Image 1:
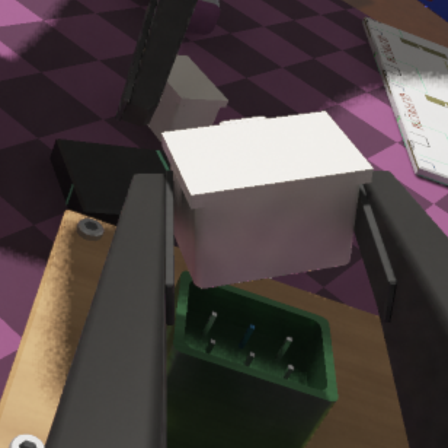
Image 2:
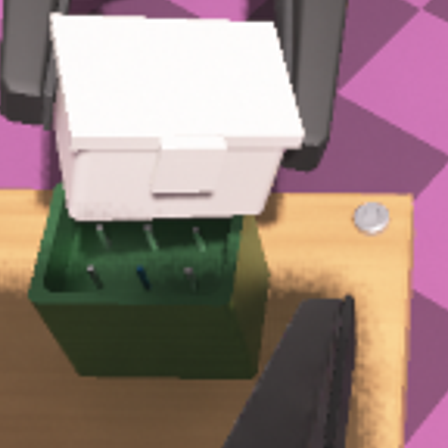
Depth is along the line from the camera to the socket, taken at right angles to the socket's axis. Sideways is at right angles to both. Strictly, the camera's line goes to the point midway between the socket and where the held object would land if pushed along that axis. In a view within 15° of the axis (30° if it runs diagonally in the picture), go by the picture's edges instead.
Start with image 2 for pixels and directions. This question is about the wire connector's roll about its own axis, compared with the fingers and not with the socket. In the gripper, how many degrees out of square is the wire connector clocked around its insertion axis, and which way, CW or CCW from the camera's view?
13° CCW
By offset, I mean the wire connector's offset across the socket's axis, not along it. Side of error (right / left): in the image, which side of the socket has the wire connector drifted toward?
Right
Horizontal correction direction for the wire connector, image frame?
left
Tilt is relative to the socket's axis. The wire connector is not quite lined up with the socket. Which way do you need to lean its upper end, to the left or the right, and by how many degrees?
To the left, 19°
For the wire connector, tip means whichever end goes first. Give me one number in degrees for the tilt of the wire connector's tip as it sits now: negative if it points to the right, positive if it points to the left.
+19°
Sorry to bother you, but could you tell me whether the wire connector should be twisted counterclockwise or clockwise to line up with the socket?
Clockwise
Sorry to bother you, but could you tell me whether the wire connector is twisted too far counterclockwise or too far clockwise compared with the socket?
Counterclockwise
